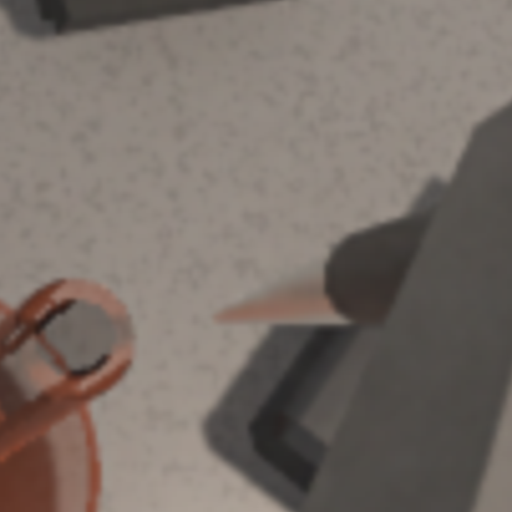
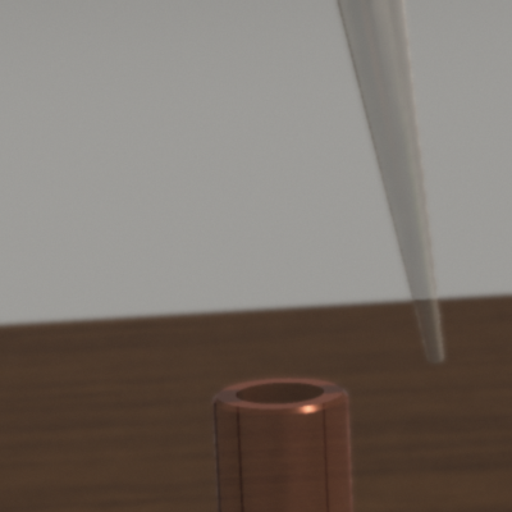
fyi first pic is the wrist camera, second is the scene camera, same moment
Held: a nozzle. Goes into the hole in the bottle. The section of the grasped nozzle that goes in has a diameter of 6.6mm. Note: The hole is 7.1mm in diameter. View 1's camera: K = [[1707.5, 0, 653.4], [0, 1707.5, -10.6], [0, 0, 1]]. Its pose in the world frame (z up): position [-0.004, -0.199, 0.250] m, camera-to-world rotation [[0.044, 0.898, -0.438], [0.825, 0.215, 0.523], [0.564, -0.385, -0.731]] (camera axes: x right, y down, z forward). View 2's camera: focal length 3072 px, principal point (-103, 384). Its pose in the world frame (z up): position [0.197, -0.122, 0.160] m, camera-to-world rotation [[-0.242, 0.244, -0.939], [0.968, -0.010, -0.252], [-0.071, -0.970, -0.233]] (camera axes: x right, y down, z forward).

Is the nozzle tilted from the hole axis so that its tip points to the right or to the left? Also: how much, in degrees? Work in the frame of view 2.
8° right
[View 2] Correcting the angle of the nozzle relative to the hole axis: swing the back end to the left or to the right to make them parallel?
right
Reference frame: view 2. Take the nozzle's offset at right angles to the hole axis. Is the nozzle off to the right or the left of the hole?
It's off to the right.
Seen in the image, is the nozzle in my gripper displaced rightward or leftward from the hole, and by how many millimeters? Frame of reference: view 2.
Rightward, 12.6 mm
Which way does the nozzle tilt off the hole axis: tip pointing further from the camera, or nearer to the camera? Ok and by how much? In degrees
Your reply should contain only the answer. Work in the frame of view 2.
10° further
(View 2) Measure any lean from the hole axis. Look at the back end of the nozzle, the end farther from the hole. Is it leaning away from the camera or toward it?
Toward it
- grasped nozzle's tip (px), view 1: (219, 316)
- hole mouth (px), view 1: (76, 338)
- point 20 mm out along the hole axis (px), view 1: (154, 279)
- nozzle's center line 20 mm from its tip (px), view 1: (278, 301)
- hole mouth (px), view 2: (279, 393)
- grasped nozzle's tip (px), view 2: (436, 360)
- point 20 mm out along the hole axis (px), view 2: (269, 150)
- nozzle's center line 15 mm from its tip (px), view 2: (405, 189)
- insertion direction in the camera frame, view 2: [0.07, 0.97, 0.23]
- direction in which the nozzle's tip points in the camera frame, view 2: [0.23, 0.90, 0.38]
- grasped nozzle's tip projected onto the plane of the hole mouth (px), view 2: (436, 382)
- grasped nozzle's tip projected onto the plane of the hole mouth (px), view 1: (212, 321)
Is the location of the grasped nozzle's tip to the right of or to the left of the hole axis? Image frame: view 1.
right
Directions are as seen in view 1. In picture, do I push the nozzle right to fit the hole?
No
